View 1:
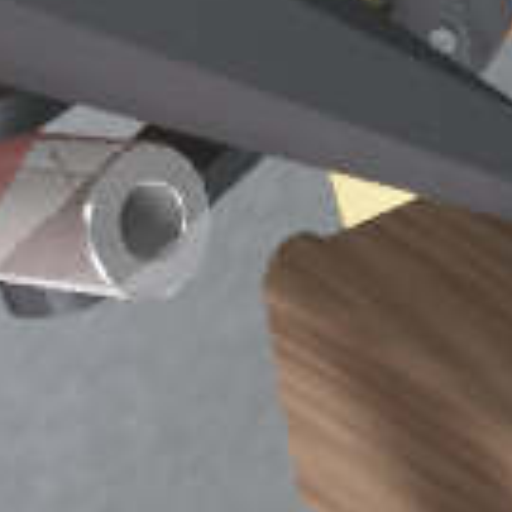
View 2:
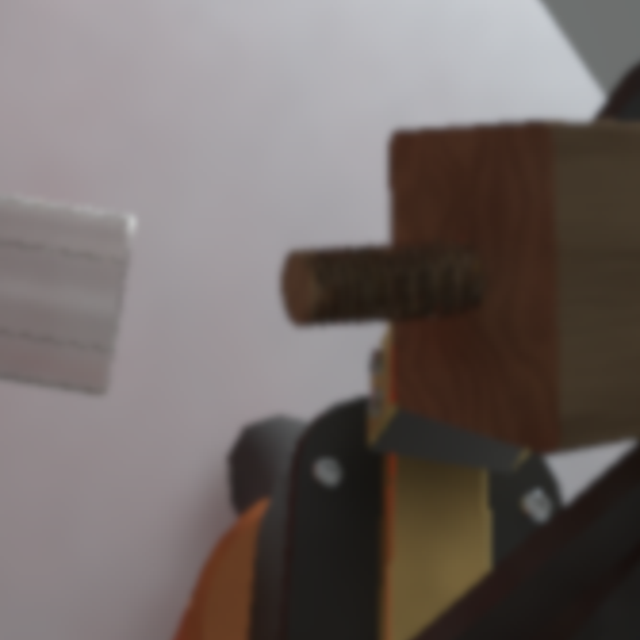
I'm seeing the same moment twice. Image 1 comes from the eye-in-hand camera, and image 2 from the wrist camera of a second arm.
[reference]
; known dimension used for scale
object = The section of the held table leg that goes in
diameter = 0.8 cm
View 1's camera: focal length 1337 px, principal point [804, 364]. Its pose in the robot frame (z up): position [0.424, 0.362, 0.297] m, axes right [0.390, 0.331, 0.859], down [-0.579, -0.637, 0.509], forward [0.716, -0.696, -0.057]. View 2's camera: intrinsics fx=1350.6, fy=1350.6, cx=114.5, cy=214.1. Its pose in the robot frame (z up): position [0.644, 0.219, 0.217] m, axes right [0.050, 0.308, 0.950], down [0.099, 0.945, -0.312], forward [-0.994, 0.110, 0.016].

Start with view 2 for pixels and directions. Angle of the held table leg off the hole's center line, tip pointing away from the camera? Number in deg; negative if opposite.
-17.2

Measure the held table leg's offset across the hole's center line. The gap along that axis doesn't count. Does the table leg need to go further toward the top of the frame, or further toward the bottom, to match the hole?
Further toward the bottom

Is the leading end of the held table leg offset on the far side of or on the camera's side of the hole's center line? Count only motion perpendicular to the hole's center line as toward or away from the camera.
camera's side

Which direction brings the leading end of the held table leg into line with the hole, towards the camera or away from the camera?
away

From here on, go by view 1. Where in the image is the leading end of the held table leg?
[296, 262]

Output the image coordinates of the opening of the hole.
[153, 221]

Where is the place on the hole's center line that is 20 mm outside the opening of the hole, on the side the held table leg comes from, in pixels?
[299, 237]

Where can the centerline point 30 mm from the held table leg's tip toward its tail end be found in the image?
[481, 379]

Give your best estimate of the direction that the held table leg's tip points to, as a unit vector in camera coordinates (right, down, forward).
[-0.79, -0.43, 0.43]

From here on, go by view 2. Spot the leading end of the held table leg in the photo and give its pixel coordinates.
[295, 288]

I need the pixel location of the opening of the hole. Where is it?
[120, 306]

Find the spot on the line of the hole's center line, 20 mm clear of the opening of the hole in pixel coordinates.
[321, 338]

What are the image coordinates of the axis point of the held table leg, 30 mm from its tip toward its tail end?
[561, 272]

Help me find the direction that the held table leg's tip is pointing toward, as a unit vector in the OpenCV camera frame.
[-0.96, 0.04, -0.29]

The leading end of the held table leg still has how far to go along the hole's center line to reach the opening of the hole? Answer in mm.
16 mm

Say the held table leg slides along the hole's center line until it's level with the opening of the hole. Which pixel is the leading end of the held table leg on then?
[127, 261]

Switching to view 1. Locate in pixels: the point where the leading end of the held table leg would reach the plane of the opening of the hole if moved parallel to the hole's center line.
[179, 248]
